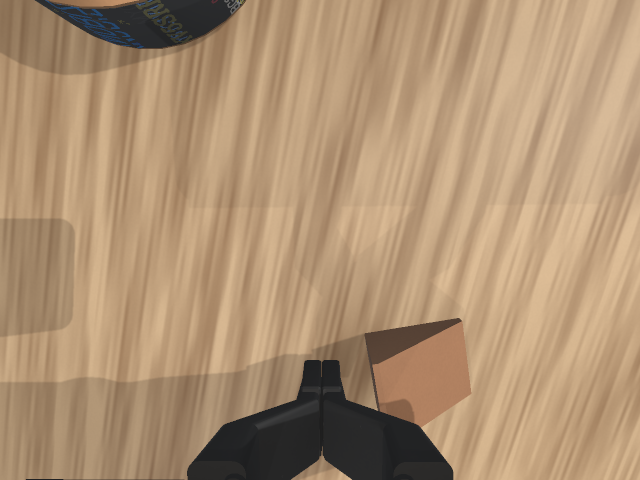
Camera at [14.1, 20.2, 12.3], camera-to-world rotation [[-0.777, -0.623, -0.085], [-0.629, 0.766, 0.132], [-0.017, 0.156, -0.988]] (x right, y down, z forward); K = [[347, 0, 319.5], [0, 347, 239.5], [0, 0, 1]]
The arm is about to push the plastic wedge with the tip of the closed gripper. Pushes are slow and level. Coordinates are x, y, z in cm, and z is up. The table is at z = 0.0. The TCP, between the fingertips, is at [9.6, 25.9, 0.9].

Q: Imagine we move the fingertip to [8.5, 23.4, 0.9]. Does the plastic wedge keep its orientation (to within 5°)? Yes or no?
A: No

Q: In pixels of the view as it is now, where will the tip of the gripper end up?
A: [390, 360]

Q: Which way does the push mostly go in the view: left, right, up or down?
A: right

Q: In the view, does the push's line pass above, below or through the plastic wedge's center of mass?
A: Above it
